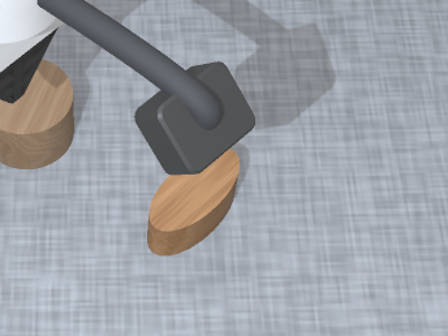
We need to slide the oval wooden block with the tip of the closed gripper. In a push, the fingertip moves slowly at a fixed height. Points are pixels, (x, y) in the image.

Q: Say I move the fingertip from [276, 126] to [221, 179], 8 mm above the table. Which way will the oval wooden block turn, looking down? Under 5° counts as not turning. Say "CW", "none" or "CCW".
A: none
